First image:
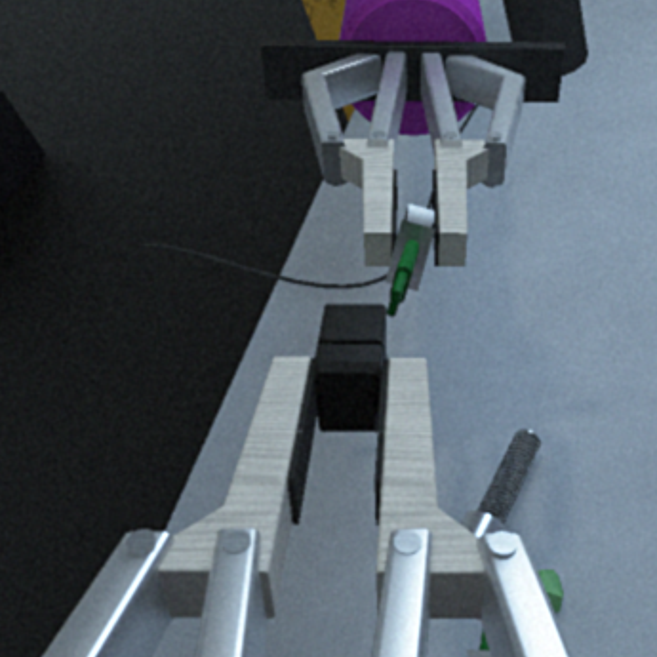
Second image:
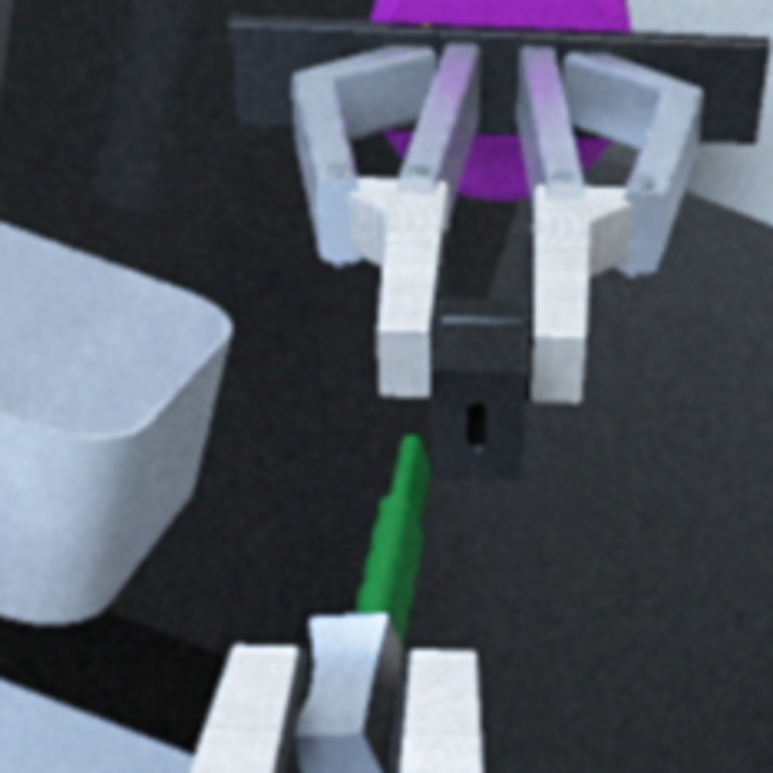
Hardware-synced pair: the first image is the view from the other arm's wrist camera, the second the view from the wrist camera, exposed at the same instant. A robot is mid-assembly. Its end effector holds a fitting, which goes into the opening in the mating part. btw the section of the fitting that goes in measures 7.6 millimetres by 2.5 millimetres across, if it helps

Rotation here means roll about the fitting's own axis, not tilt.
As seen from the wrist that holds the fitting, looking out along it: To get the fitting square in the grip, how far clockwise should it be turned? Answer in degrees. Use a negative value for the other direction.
14
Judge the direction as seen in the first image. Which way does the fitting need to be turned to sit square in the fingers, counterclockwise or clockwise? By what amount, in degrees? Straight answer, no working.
14° counterclockwise
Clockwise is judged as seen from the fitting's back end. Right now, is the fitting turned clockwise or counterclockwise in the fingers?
Counterclockwise
